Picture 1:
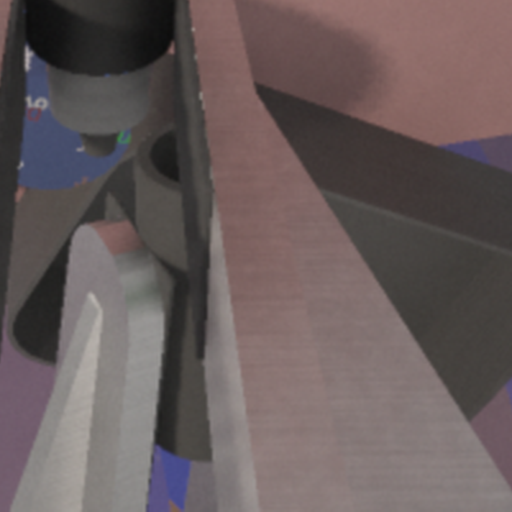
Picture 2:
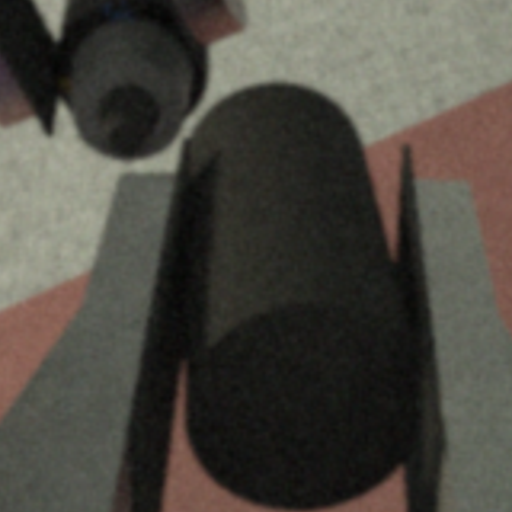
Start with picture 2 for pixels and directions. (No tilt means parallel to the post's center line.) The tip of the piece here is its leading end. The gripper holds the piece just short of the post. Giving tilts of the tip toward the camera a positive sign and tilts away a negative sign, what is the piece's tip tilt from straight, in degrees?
-4°

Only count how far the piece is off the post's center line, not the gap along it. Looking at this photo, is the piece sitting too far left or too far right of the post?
It's sitting too far right.

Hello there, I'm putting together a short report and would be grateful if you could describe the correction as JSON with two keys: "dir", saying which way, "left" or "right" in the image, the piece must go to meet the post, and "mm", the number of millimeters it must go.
{"dir": "left", "mm": 12.7}

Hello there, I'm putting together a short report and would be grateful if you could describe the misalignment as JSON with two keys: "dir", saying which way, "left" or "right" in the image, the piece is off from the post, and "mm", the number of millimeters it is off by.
{"dir": "right", "mm": 12.7}
